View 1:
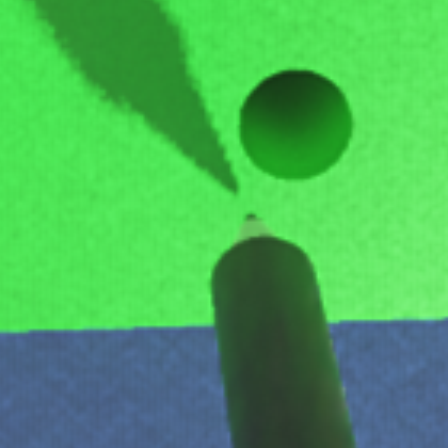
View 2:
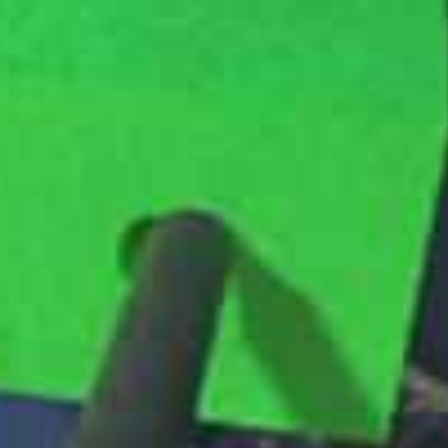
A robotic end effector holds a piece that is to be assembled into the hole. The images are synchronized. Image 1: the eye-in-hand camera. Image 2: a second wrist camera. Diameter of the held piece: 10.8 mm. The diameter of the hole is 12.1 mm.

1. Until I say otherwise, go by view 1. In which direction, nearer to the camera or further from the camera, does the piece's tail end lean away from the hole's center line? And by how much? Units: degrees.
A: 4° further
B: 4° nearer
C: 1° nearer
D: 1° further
A
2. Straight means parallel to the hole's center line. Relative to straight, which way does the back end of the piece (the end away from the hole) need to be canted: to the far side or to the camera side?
Camera side
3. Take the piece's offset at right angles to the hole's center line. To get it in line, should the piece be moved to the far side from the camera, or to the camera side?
To the camera side, 8 mm.
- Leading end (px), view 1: (251, 216)
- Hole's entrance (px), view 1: (295, 125)
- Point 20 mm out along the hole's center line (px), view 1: (317, 201)
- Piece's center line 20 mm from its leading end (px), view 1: (269, 313)
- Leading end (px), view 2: (203, 205)
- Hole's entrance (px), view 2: (161, 256)
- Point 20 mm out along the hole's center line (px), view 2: (138, 333)
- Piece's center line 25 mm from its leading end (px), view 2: (178, 286)
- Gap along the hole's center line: 2 mm
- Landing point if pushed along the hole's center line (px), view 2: (205, 198)
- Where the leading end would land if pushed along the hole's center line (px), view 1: (249, 209)
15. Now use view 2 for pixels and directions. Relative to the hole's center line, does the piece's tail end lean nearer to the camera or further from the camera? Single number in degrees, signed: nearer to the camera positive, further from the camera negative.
4
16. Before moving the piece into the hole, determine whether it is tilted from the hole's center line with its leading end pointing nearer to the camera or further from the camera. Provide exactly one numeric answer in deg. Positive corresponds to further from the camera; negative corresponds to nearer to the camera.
4
